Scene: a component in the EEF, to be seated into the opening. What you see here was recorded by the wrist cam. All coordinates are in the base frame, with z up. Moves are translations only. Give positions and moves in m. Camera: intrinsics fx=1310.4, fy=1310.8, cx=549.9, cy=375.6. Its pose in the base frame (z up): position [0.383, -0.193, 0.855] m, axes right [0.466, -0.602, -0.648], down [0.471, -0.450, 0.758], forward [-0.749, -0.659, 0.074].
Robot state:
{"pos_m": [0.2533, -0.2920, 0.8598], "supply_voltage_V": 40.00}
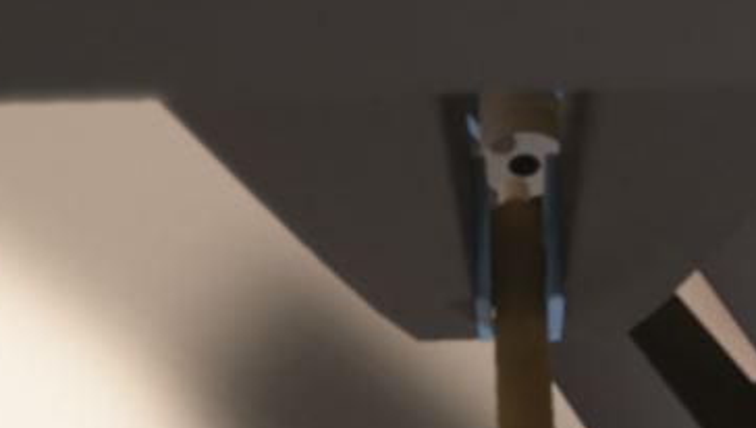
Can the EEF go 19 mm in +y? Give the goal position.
[0.2533, -0.2730, 0.8598]
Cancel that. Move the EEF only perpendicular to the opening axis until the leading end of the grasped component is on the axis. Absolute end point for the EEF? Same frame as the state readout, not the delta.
[0.2539, -0.2929, 0.8589]
